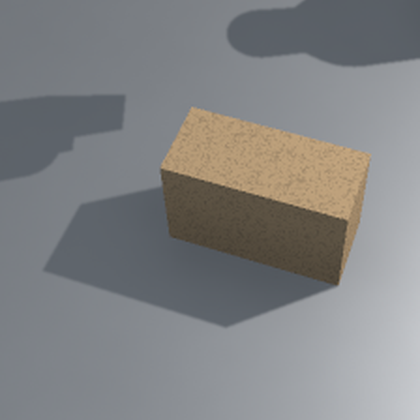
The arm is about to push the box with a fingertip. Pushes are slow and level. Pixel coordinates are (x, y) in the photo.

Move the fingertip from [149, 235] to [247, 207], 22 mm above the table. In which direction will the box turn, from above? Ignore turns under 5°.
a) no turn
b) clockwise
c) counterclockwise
b
